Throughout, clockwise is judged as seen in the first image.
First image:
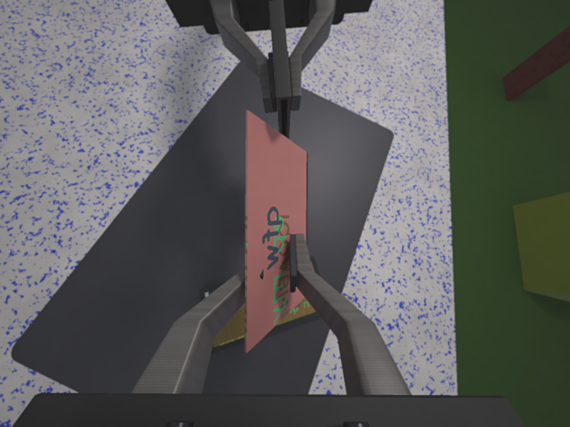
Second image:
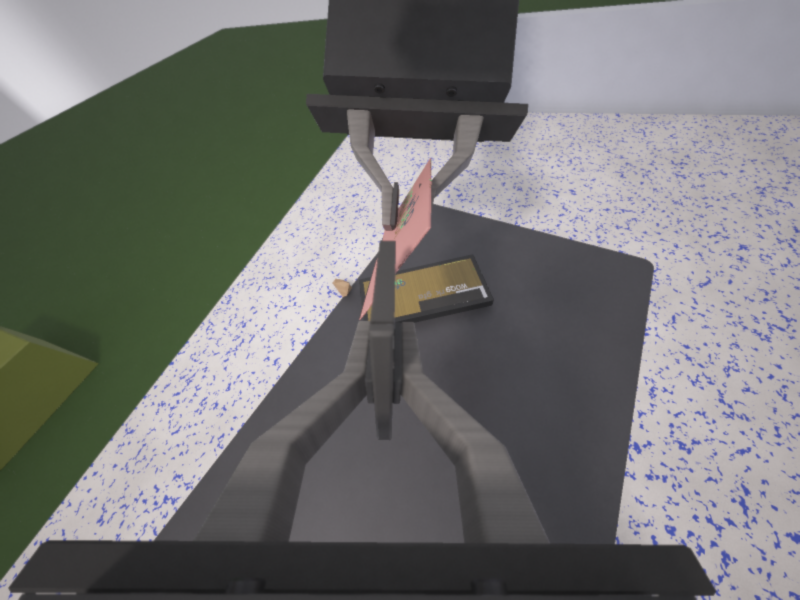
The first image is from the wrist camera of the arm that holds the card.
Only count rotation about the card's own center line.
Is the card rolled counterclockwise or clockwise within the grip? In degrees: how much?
counterclockwise, 30°
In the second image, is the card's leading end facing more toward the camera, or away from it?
toward
